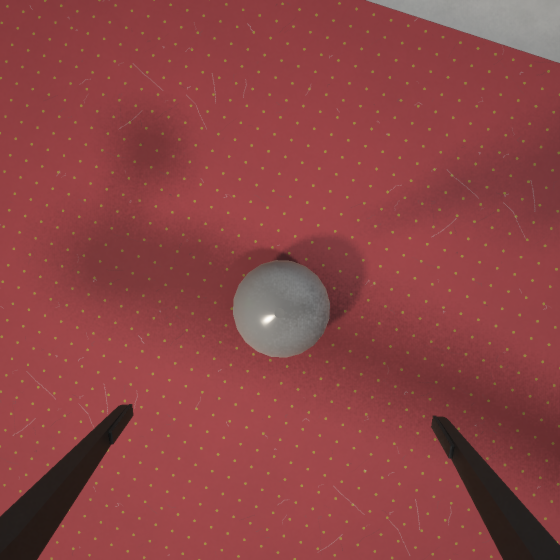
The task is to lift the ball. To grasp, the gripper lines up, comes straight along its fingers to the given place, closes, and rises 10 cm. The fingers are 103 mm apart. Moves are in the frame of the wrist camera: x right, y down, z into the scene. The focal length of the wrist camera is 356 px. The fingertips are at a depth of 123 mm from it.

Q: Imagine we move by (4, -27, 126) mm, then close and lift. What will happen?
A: It's held firmly, and lifts cleanly.
